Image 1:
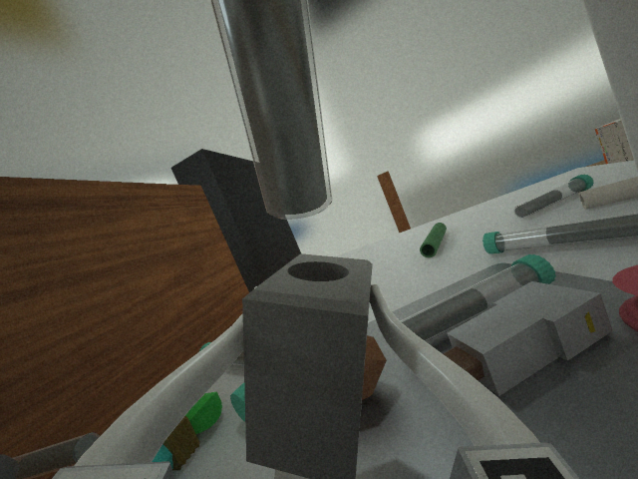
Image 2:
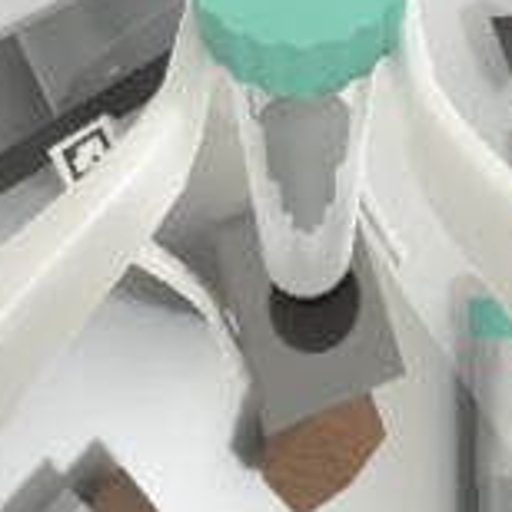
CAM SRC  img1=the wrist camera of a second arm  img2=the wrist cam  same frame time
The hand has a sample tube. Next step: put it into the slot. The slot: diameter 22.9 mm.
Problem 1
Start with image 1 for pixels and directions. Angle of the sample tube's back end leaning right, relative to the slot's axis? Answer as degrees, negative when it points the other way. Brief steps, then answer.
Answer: Tip at [300, 206]
30 mm back along its center line: [277, 90]
If it were straight, that would be at [302, 98]
The difference has a component of 21.6 px left
At about 3.9 px/mm, that's 21.6 / 3.9 = 5.5 mm
Its back end leans asin(5.5 / 30) = 11° that way, so its tip points right
Answer: -11
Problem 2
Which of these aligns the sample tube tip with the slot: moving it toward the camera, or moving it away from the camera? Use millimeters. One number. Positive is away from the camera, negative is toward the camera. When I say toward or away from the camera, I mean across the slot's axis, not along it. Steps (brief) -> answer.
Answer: Tip at [300, 206], slot at [318, 270]
Gap along the axis ≈ 24.3 mm
Pushed straight in, it lands at [298, 283]
Its miss has a component of 13.2 px toward the camera
Scale that way ≈ 1.0 px/mm
Offset = 13.2 / 1.0 = 13.2 mm
Answer: +13.2
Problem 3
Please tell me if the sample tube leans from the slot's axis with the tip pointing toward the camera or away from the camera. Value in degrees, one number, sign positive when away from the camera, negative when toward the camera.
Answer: +18
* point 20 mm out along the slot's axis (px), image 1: [320, 217]
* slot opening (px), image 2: [314, 300]
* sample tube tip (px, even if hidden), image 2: [307, 247]
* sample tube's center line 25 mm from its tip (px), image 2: [306, 214]
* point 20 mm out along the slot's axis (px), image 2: [315, 317]
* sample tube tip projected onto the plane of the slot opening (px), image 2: [307, 235]
